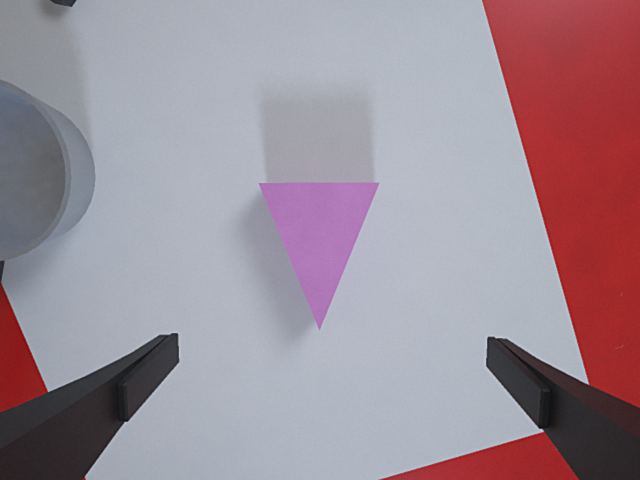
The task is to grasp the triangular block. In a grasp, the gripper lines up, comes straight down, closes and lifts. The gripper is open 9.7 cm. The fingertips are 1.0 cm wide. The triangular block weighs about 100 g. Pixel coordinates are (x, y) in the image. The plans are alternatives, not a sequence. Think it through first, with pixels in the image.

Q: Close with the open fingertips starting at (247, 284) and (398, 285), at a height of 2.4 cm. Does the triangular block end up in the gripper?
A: Way in: clear.
The fingers overlap it by 1.0 cm from their tips.
Width at the pads: 2.4 cm
Once gripped, the pads press on it about 20° from head-on.
Weight: about 100 g
Center of mass: (319, 230), 3.5 cm horizontally from the middle of where it's gripped
The pads can hold that.
Answer: Yes

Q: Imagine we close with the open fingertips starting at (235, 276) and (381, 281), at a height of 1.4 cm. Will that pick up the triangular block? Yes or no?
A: Way in: clear.
The fingers overlap it by 2.0 cm from their tips.
Width at the pads: 2.5 cm
Once gripped, the pads press on it about 20° from head-on.
Weight: about 100 g
Center of mass: (319, 230), 3.3 cm horizontally from the middle of where it's gripped
The pads can hold that.
Answer: Yes

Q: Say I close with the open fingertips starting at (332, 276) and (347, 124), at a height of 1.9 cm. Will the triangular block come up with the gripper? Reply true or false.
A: Way in: a finger hits the triangular block at (339, 281).
Answer: false

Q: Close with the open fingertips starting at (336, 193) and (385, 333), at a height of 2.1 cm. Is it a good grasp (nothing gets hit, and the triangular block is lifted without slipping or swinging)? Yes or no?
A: Way in: a finger hits the triangular block at (328, 193).
Answer: No
